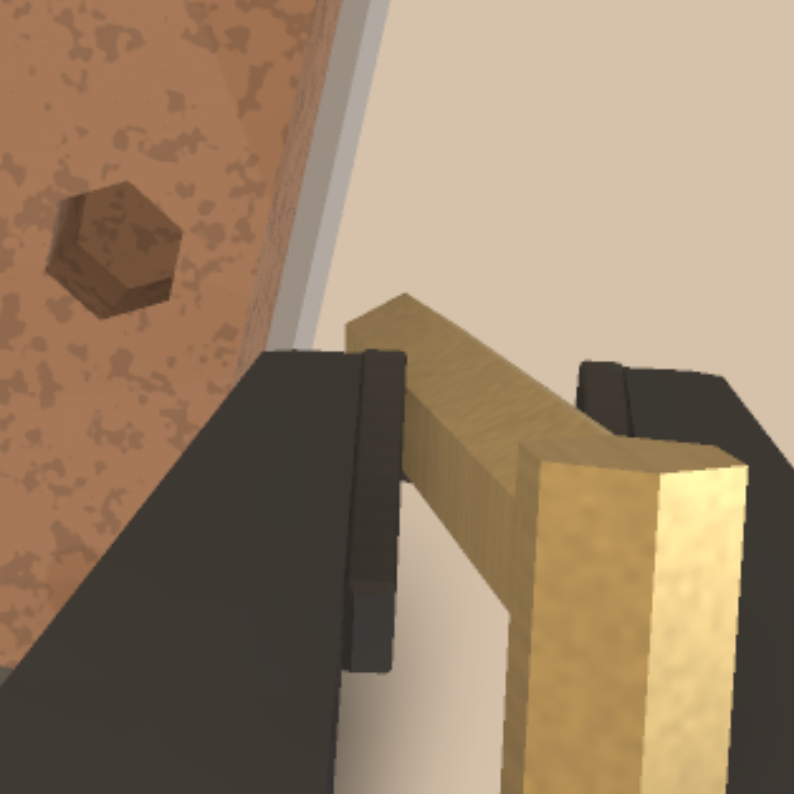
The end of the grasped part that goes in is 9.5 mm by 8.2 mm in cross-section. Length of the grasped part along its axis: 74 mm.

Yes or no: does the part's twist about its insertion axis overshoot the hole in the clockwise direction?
No

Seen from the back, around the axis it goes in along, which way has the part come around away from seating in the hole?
Counterclockwise

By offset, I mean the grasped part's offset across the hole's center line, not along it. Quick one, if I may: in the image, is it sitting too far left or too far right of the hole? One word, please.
right

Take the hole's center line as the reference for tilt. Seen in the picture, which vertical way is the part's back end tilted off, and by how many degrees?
Up, 6.0°

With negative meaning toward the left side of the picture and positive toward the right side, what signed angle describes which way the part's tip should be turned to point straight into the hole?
+10.7°

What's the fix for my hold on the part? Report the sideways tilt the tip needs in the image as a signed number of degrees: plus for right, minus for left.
10.7°

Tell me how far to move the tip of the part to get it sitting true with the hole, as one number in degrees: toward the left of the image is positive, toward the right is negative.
-10.7°

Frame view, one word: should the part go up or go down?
up

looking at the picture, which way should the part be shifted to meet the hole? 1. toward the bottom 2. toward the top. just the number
2
